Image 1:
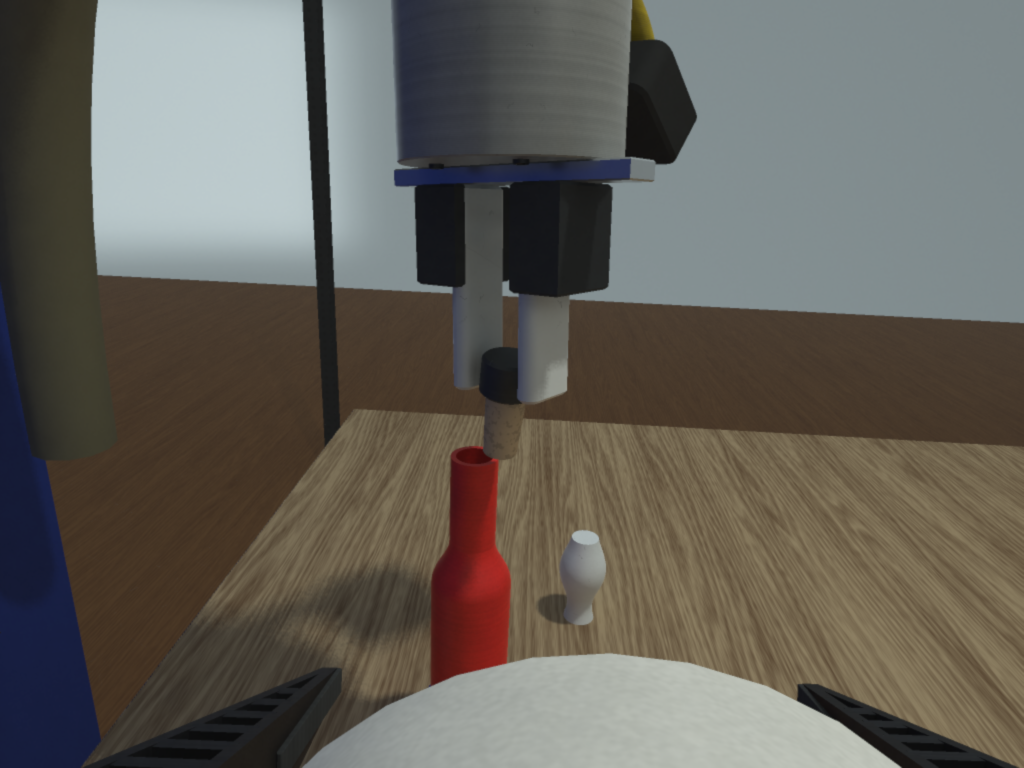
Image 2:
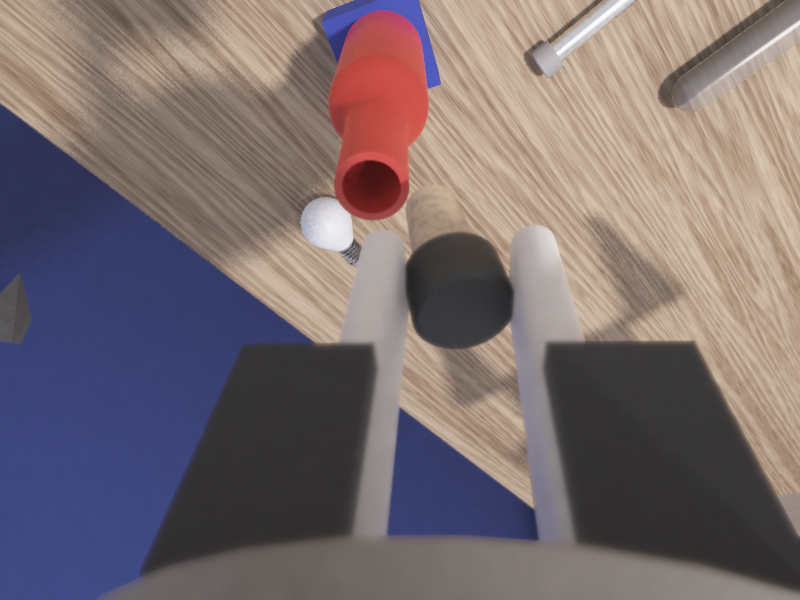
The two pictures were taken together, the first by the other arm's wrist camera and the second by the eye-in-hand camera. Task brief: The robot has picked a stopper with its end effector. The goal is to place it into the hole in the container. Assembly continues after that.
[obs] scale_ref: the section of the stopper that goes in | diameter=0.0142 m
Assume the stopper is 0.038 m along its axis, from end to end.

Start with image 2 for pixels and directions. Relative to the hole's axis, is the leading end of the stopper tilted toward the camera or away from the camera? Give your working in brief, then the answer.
If it were straight, the stopper would be seen about 30° from end-on
It's seen about 33° from end-on
Its back end leans 33 - 30 = 3° away from the camera, so its leading end points toward the camera
Answer: Toward
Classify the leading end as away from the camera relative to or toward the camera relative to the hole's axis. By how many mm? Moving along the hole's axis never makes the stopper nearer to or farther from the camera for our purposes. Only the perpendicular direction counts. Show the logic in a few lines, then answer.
Image 2: leading end at (431,207), hole at (371,187)
Image 1: leading end at (499,450), hole at (474,455)
Let g be the gap along the axis, d the offset away from image 2's camera, and s the offset to the right in image 2
s ≈ 14.4 mm
In image 2 it looks 3.3 mm out along the axis: 0.46 g + 0.88 d - 0.1 s = 3.3
In image 1 it looks 2.0 mm out along the axis: 0.91 g - 0.3 d - 0.3 s = 2.0
Solving: g = 7.4 mm, d = 1.5 mm
Answer: 1.5 mm away
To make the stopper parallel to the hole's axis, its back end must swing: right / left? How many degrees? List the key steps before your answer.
Leading end at (431,207)
30 mm back along its center line: (457,289)
If it were straight, that would be at (438,284)
The difference has a component of 19.3 px right
At about 5.12 px/mm, that's 19.3 / 5.12 = 3.8 mm
Its back end leans asin(3.8 / 30) = 7° that way, so its leading end points left
Answer: 7° left
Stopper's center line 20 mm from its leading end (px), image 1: (505,402)
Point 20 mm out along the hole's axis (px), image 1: (476,407)
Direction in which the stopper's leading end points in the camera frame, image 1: [-0.11, 0.90, 0.42]
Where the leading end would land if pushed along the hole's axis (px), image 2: (429,192)
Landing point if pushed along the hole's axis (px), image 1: (499,469)
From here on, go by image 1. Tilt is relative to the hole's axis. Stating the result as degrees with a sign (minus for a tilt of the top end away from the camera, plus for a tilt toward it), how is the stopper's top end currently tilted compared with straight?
+7°
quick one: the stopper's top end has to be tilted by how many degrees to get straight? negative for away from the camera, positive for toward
-7°
